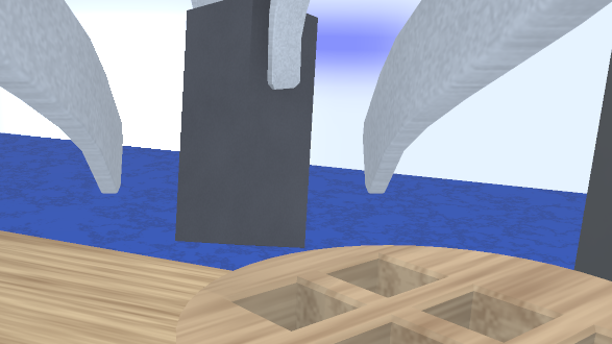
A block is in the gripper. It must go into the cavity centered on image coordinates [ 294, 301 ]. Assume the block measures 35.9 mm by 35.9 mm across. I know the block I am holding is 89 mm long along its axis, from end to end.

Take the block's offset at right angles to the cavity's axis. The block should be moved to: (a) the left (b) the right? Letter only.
b

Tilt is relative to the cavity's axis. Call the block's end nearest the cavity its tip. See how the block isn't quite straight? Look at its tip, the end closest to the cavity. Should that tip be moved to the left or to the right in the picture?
Right

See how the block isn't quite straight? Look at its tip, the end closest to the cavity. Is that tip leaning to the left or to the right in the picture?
Left

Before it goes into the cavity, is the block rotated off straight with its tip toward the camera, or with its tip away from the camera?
It's rotated with its tip toward the camera.

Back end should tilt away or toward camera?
toward
